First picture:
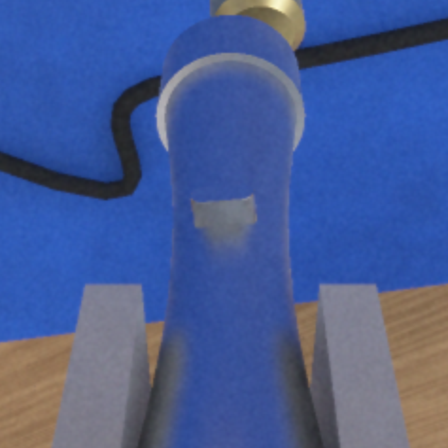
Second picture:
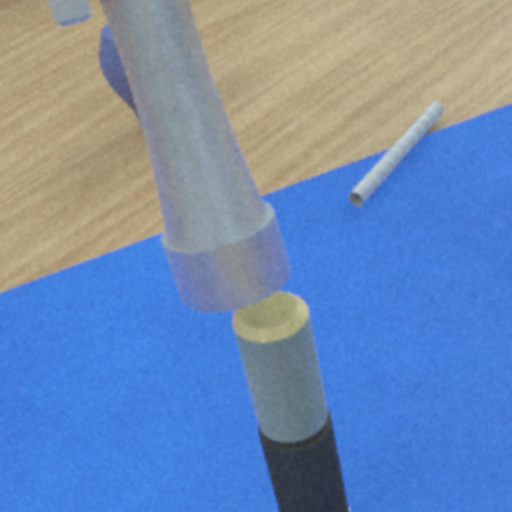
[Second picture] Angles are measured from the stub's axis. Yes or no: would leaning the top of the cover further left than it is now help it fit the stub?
no
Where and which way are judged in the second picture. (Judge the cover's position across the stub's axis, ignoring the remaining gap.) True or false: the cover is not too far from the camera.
True
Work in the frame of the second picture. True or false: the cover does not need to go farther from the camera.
False
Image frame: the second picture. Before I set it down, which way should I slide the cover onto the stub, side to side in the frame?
Right
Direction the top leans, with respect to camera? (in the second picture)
Away from the camera.
